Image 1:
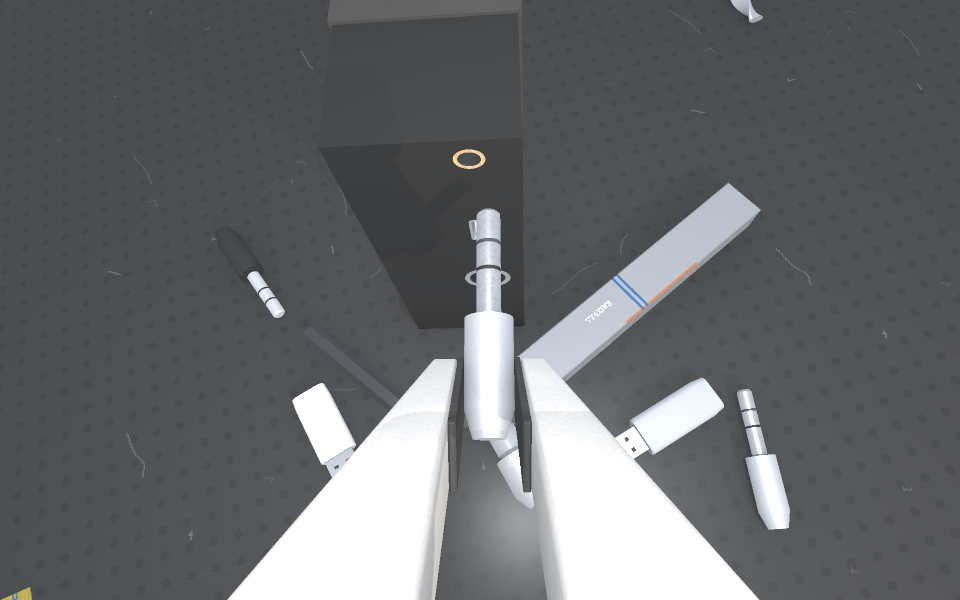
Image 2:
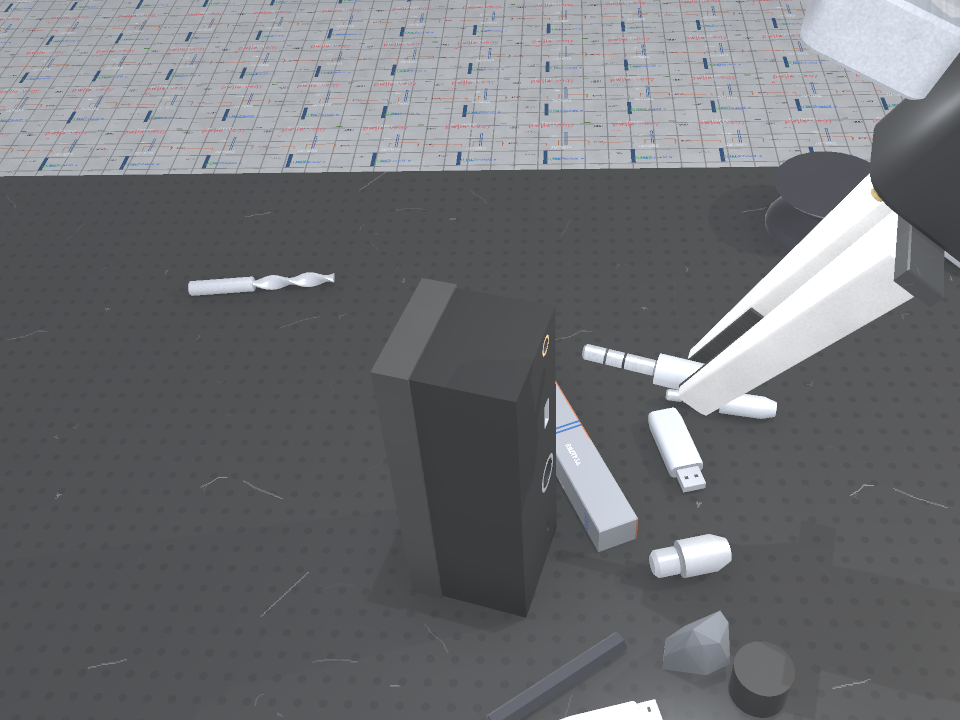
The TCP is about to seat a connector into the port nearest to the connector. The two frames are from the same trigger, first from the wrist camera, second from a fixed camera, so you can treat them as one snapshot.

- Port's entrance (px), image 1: [469, 159]
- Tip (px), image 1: [488, 212]
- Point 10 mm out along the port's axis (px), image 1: [468, 190]
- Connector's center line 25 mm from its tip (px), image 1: [488, 299]
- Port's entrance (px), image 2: [545, 345]
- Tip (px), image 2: [583, 351]
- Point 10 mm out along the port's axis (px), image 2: [569, 350]
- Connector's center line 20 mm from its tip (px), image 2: [631, 362]
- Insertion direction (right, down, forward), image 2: [-0.95, -0.19, 0.26]
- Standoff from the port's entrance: 0.0143 m
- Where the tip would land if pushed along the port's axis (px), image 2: [549, 344]
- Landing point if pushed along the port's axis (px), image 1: [487, 167]
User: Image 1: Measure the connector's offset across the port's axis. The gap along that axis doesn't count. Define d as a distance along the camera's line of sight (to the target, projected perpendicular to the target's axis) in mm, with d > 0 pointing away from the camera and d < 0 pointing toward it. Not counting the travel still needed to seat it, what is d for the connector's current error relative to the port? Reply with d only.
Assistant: 3.8
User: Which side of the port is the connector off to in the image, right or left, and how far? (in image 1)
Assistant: Right, 5.2 mm
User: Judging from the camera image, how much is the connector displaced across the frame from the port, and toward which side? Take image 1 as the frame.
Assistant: 5.2 mm toward the right
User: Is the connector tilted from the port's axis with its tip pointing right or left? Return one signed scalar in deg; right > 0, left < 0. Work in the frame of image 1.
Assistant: 0
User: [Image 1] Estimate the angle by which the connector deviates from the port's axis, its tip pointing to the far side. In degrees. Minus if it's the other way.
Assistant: -3
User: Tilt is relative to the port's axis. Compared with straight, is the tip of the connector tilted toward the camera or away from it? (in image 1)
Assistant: The tip is tilted 3° toward the camera.
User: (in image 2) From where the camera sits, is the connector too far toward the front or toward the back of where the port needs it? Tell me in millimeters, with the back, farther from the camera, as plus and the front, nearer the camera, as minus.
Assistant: +6.4 mm
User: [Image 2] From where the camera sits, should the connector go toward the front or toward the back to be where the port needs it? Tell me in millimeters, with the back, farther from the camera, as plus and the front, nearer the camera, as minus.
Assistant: -6.4 mm
